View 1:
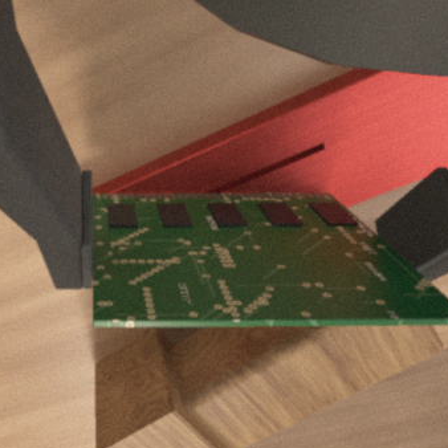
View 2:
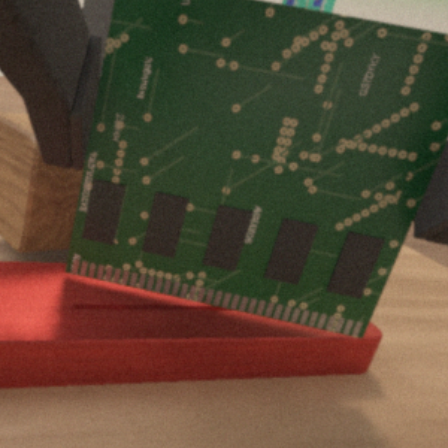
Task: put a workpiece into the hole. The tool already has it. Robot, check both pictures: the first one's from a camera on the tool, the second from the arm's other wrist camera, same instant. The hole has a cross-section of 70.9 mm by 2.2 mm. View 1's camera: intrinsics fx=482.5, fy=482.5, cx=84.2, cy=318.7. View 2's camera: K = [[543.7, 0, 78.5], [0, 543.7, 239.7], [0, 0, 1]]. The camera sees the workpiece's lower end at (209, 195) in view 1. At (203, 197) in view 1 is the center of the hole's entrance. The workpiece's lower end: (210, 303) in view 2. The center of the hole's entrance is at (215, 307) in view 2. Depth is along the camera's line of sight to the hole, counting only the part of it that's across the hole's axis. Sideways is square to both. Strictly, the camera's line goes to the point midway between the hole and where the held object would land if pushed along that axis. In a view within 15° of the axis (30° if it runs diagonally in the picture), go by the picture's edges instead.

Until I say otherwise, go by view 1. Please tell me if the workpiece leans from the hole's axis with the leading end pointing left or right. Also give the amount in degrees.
0°
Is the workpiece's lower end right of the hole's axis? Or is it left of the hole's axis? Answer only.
right
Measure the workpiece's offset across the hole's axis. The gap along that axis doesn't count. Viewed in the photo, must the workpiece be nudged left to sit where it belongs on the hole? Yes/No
Yes
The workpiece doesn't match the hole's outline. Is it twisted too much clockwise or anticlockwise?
clockwise
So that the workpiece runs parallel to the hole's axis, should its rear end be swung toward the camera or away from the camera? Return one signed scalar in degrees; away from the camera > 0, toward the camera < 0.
0
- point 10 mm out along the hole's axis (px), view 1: (210, 210)
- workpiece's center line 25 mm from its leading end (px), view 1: (229, 231)
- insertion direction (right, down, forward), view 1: [0.01, -0.58, 0.82]
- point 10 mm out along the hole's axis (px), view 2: (226, 270)
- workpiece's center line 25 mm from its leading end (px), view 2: (240, 204)
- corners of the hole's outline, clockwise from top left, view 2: (76, 304), (328, 306), (334, 311), (78, 309)
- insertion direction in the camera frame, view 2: [-0.17, 0.91, 0.37]
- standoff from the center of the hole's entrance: 1.2 mm
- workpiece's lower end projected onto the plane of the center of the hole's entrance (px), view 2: (209, 308)
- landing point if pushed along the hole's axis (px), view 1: (208, 194)
